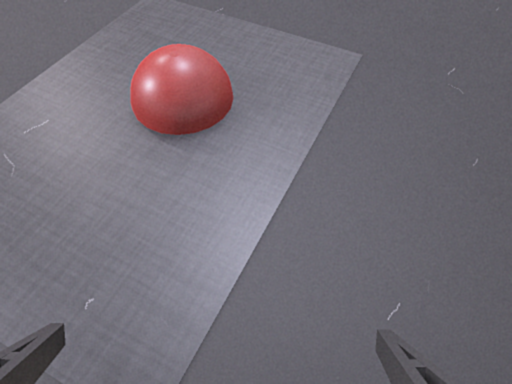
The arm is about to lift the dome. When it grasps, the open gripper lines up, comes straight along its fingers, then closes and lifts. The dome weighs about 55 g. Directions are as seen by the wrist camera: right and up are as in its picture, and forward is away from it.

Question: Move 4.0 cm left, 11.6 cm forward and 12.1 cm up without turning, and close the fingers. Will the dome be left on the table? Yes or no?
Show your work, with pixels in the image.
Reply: Open fingertips: (97, 69) and (251, 72)
Their height above the table: 2.8 cm
Way in: clear.
The fingers overlap it by 0.9 cm from their tips.
They meet a corner or a slope.
That's too steep for friction to hold.
Answer: Yes
